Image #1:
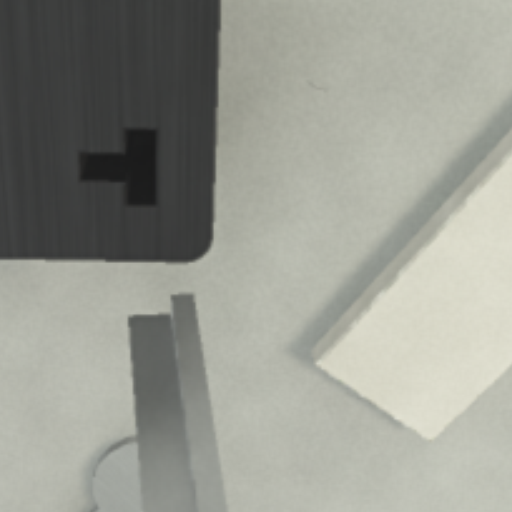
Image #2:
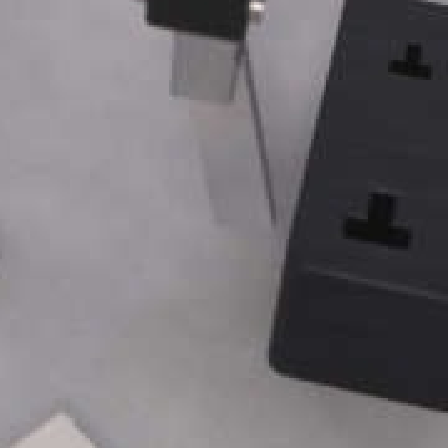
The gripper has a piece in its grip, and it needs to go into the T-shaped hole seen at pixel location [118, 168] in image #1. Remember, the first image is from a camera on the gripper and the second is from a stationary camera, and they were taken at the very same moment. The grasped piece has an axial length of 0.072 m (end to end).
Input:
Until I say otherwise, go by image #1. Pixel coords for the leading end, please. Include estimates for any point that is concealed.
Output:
(160, 320)
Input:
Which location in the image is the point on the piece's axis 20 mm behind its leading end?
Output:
(170, 406)
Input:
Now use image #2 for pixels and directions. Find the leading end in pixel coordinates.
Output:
(249, 204)
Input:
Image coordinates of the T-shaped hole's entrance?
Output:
(380, 216)
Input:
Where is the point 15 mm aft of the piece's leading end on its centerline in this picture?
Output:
(240, 155)
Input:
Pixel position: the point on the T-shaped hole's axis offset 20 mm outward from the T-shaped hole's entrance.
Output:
(397, 145)
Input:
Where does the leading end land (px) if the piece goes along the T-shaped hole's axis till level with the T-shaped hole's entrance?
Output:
(247, 217)
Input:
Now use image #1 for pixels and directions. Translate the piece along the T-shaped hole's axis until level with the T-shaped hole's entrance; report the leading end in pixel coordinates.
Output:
(161, 309)
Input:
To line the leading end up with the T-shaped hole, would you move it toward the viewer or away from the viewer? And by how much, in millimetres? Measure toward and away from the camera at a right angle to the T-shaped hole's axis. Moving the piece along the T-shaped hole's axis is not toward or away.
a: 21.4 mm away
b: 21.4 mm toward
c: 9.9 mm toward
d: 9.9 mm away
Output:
b
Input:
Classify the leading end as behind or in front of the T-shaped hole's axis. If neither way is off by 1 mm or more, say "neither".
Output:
behind
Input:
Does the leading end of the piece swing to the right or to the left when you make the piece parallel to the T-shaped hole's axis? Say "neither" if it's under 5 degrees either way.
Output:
right
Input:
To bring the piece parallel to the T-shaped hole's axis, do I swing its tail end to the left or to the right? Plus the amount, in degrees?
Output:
7 degrees left
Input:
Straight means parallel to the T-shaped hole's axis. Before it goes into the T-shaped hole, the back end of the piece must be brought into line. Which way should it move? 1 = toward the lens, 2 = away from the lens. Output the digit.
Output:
1
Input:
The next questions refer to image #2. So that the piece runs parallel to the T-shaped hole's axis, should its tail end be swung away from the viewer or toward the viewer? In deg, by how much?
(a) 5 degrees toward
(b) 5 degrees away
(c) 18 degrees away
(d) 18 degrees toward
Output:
b
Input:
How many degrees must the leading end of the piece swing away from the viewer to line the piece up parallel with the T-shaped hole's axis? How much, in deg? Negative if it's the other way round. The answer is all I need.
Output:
-5
